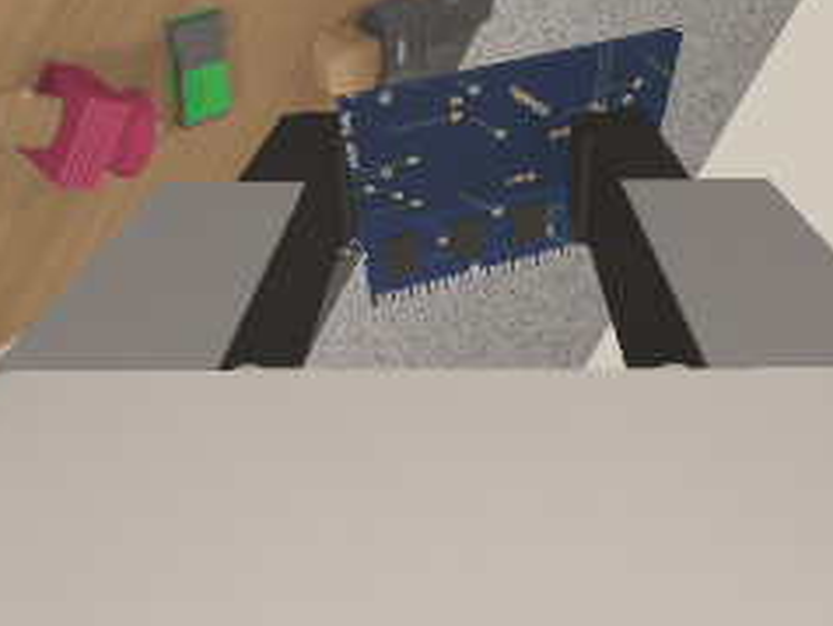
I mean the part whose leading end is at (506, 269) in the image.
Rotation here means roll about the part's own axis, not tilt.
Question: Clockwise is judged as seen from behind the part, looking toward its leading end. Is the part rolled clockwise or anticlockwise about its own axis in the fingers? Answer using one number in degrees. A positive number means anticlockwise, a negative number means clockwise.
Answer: +17
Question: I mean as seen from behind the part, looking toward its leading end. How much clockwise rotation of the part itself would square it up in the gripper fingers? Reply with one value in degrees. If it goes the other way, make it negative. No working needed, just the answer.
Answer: +17
